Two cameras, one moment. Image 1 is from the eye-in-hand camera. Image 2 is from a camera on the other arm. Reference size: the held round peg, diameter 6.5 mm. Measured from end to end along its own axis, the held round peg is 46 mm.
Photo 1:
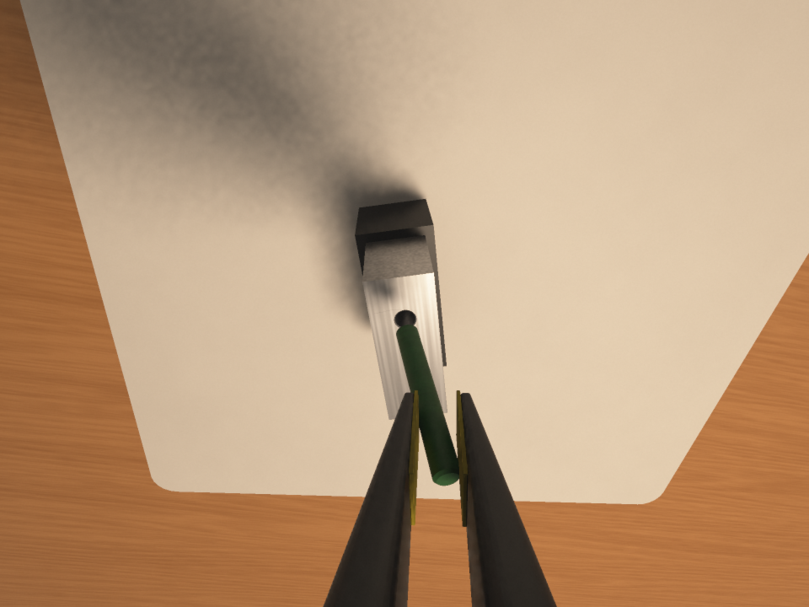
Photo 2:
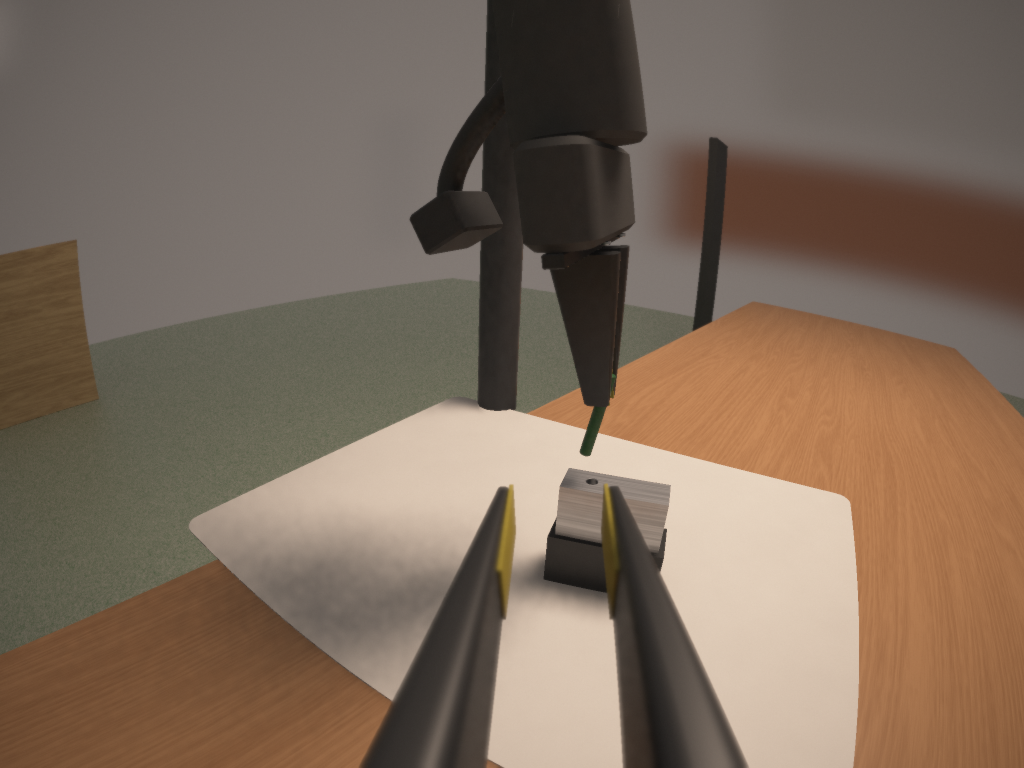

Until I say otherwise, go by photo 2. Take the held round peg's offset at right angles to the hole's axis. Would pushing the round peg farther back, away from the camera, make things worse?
Yes
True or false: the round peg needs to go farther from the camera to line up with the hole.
False
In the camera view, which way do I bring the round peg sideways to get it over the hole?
To the right
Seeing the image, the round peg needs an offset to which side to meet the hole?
The right
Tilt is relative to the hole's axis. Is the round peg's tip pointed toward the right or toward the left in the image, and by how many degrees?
Toward the left, 11.3°
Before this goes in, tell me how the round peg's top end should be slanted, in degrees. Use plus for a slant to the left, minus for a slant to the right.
+11.3°
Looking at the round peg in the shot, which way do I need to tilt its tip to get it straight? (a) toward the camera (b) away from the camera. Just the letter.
b
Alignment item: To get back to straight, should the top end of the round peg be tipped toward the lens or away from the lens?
The top end should be tipped 5.6° toward the lens.
